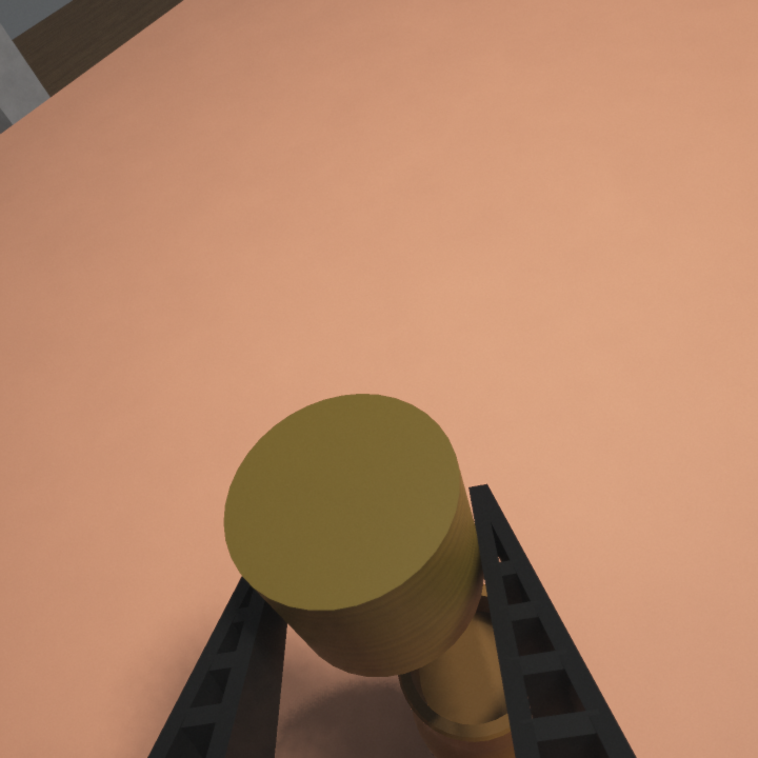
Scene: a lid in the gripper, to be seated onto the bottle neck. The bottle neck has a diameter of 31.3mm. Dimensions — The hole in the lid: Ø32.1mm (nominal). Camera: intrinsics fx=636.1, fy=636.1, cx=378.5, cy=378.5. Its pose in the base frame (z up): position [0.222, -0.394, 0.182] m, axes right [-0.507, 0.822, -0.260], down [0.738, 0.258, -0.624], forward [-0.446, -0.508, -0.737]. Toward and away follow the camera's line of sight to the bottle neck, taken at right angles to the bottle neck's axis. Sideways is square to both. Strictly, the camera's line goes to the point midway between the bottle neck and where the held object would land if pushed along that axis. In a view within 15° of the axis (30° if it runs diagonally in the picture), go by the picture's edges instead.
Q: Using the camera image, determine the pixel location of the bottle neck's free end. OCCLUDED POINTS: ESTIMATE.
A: (469, 655)
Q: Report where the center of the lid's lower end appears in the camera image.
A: (384, 572)
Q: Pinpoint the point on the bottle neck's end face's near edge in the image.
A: (511, 725)
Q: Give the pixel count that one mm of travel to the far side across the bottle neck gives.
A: 5.0
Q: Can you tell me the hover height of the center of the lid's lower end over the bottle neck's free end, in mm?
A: 28.0
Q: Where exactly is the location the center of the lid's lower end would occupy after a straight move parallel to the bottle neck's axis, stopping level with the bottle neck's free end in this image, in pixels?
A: (417, 623)
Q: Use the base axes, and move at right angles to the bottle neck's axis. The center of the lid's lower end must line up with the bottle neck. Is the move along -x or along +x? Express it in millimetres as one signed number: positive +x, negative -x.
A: +0.7
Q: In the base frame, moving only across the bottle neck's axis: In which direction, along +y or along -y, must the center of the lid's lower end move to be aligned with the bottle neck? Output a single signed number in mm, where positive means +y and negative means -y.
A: +13.0
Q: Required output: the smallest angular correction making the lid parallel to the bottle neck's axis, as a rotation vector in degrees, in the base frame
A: [1, 1, 0]
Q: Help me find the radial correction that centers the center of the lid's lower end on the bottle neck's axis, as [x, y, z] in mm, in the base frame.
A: [0.7, 13.0, 0.0]
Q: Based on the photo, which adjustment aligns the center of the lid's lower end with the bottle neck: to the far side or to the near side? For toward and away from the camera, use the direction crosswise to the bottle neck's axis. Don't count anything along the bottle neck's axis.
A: Near side
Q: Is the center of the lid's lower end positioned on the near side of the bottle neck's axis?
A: No
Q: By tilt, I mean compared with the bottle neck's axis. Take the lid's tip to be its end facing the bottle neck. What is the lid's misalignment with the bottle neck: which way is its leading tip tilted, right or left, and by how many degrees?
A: Left, 2 degrees
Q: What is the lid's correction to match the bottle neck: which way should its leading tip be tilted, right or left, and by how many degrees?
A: Right, 2 degrees
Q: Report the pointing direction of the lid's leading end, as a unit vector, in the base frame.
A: [0.03, -0.01, -1.00]
